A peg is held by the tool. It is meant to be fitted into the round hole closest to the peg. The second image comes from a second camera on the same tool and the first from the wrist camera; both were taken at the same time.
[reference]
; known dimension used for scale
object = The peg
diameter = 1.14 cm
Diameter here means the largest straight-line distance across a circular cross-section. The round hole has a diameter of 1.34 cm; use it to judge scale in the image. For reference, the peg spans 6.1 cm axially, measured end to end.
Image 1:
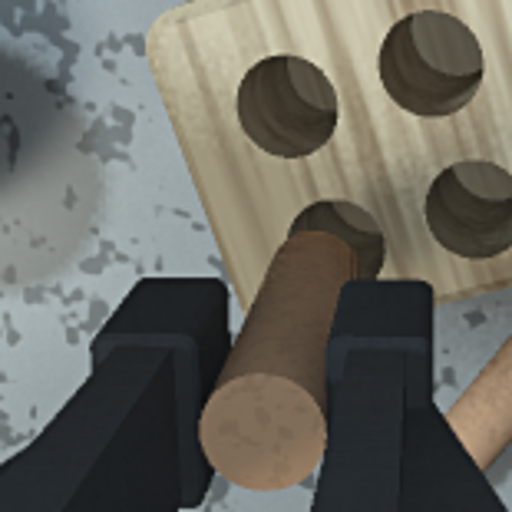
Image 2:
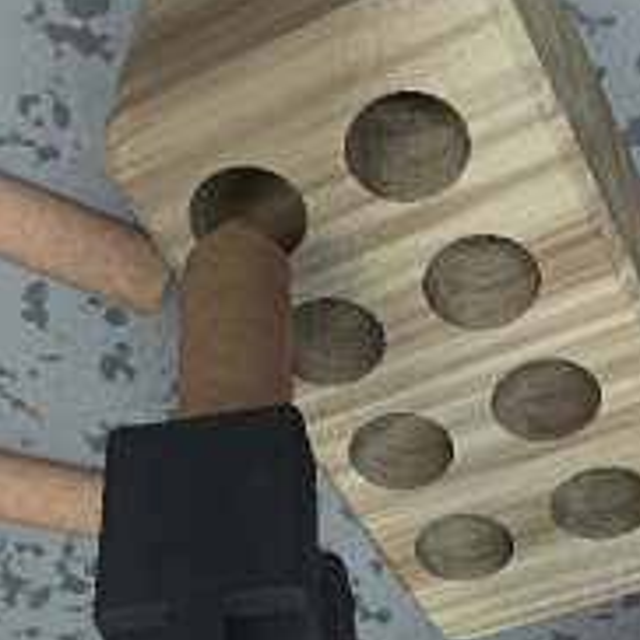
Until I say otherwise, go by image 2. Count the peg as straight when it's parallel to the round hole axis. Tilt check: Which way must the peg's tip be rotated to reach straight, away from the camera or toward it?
The tip must be rotated 5° away from the camera.

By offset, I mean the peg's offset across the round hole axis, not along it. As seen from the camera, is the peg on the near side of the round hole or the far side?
near

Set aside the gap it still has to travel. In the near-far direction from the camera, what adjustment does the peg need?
Move it farther from the camera.

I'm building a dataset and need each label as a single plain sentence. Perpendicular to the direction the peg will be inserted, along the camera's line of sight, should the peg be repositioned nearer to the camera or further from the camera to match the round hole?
It should be repositioned further from the camera.

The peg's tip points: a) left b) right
a

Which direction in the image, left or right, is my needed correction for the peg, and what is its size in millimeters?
Right, 1.0 mm

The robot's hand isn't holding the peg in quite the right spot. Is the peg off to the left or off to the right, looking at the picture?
It's off to the left.
